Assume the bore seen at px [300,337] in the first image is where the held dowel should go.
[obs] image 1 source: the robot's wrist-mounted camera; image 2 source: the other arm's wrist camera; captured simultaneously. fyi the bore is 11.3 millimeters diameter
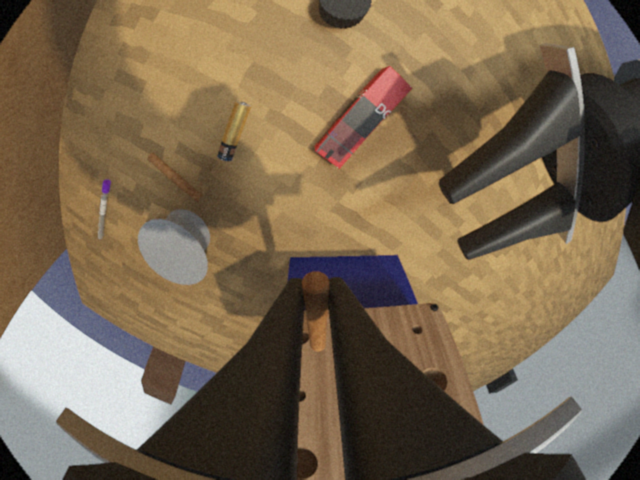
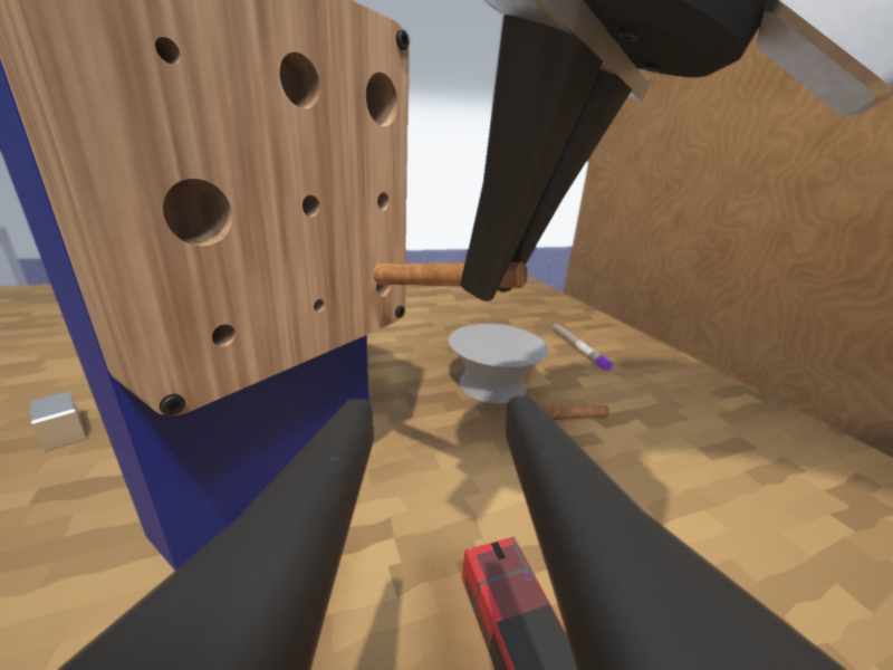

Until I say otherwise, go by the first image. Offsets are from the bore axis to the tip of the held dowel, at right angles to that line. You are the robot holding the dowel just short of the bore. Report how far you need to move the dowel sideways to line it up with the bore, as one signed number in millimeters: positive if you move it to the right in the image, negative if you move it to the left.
-10.4 mm

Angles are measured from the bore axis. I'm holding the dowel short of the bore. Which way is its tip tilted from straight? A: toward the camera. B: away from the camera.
B

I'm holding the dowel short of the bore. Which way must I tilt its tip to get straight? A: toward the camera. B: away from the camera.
A

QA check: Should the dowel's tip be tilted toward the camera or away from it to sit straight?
The tip should be tilted 11.0° toward the camera.

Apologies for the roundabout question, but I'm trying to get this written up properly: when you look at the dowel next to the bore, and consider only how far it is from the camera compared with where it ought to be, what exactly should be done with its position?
Move it farther from the camera
